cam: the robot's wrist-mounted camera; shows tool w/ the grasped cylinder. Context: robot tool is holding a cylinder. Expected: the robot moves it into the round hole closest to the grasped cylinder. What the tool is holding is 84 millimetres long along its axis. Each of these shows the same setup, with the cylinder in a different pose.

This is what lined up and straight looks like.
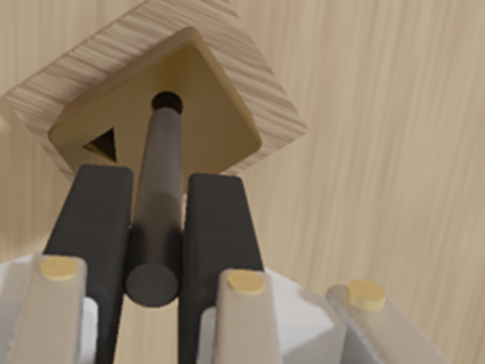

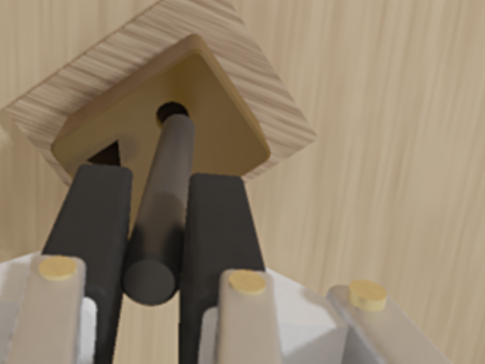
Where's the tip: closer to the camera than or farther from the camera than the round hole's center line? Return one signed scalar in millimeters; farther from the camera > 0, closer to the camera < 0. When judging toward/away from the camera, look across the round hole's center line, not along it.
+0.1
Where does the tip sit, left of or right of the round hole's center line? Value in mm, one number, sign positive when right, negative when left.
+2.2
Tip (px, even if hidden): (178, 129)
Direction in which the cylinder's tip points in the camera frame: [0.05, -0.27, 0.96]

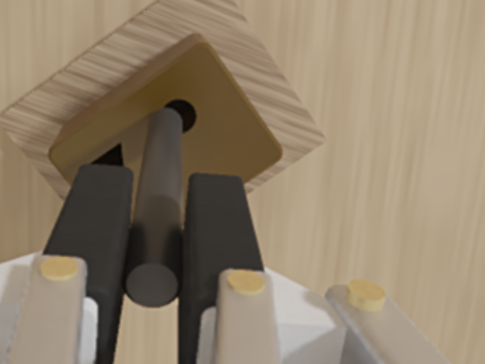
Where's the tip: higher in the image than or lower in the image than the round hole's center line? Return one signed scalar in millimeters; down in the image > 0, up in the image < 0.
+1.8
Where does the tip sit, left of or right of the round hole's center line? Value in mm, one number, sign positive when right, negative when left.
-4.0
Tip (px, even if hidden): (165, 123)
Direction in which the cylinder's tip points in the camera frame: [0.00, -0.30, 0.96]

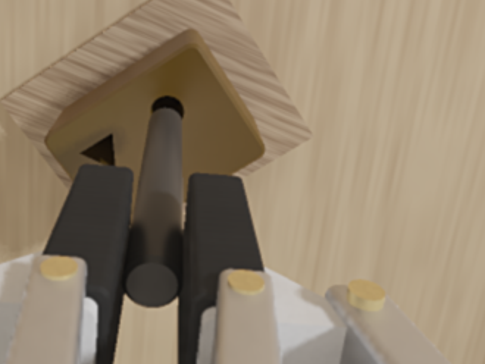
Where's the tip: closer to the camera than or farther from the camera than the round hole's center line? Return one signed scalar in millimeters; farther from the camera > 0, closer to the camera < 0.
+0.2
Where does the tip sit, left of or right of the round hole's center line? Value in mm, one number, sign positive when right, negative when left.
-0.3
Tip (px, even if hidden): (165, 123)
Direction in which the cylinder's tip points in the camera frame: [0.00, -0.29, 0.96]

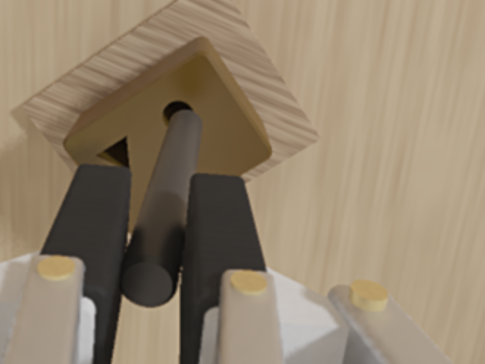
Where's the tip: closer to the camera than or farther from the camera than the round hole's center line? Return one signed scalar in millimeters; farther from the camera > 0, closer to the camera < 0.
-4.0
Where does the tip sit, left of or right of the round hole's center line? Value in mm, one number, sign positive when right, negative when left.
+2.8
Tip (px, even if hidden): (186, 125)
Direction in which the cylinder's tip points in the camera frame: [0.08, -0.29, 0.95]

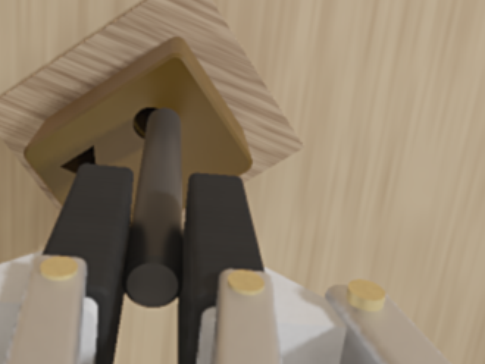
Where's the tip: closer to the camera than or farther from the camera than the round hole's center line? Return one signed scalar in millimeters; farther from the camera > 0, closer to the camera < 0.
-2.0
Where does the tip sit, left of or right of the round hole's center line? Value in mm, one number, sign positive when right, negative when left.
+4.1
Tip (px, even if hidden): (164, 123)
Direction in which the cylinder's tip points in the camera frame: [0.00, -0.30, 0.96]
